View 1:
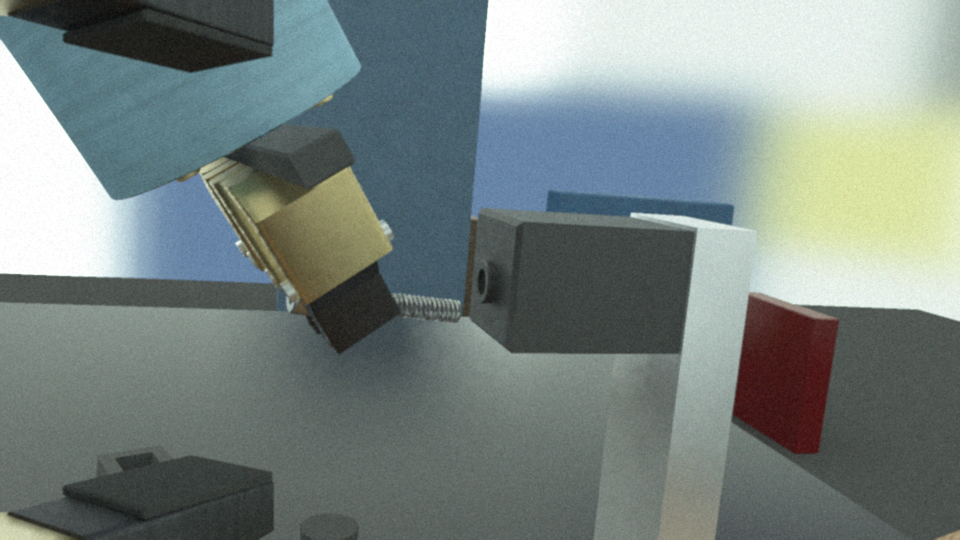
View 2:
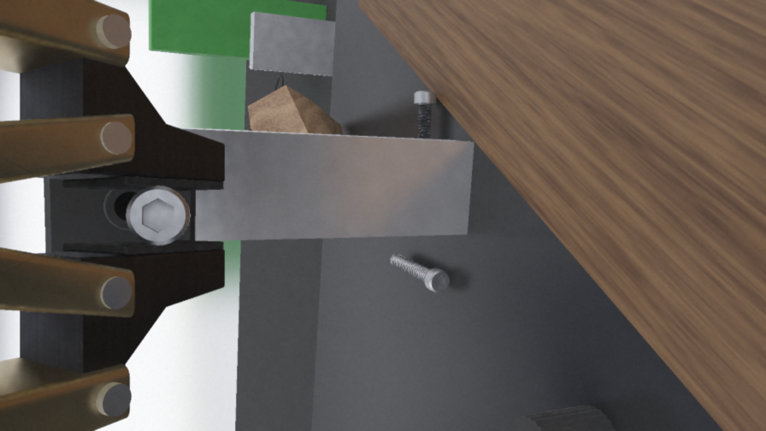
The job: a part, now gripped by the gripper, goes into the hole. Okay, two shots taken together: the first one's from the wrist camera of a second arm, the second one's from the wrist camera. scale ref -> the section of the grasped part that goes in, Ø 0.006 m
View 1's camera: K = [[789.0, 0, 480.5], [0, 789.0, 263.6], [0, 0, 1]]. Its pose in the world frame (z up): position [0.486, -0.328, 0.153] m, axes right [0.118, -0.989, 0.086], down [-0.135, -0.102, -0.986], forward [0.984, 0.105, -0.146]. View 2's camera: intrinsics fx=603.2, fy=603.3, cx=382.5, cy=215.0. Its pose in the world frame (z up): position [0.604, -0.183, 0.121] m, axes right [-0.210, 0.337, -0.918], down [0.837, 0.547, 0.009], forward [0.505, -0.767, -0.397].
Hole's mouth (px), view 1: (481, 281)
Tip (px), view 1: (457, 311)
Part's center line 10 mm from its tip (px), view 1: (421, 307)
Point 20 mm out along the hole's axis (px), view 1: (404, 279)
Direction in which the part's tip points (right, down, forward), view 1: [0.88, 0.12, 0.46]
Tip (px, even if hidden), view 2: (171, 215)
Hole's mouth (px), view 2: (130, 206)
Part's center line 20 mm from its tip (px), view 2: (166, 215)
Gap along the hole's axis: 5.4 mm
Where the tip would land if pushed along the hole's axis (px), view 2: (169, 211)
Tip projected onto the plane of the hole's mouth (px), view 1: (477, 312)
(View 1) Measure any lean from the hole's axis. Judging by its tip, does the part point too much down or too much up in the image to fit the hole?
down
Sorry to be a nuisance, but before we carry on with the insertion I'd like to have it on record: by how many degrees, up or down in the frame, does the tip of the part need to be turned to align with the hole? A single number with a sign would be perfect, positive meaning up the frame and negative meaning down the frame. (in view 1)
+5°
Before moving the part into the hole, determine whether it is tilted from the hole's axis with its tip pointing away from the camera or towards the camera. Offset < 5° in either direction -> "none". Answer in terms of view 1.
Away
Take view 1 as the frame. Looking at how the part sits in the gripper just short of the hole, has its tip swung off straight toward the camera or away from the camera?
Its tip has swung 10° away from the camera.
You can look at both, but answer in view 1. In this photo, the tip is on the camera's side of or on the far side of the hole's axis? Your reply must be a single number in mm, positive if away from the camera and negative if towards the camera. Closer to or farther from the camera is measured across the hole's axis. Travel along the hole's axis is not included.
+2.8
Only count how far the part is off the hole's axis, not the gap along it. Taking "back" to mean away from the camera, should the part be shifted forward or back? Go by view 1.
forward
